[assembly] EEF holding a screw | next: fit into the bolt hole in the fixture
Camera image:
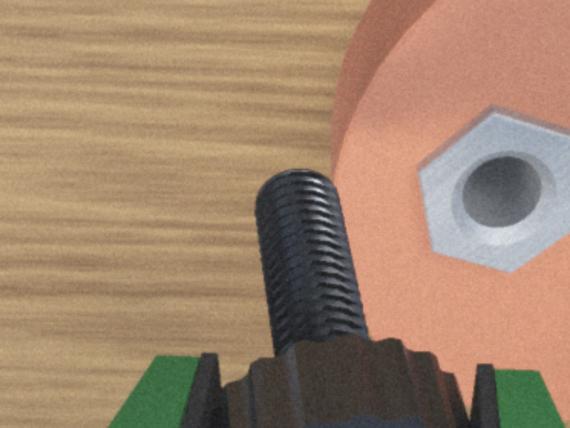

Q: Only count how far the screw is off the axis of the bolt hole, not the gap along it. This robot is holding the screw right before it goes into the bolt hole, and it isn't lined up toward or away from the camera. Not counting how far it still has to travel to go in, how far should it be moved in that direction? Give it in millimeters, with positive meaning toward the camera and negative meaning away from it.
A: -14.6 mm
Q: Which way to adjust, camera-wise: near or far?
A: Far.
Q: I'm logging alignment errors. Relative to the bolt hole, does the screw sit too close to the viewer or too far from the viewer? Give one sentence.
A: It sits too close to the viewer.
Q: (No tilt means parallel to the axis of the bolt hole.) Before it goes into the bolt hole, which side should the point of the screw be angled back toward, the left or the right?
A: It should be angled back toward the right.
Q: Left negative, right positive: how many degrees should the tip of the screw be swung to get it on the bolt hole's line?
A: 6°
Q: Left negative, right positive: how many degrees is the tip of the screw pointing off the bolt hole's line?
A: -6°
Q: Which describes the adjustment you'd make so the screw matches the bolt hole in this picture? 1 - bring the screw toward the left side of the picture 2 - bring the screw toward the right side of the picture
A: 2
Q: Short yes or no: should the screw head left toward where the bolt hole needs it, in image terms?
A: No
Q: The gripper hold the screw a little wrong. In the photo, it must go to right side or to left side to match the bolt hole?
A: Right side
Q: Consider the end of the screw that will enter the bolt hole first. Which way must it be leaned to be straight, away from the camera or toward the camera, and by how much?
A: Away from the camera, 10°
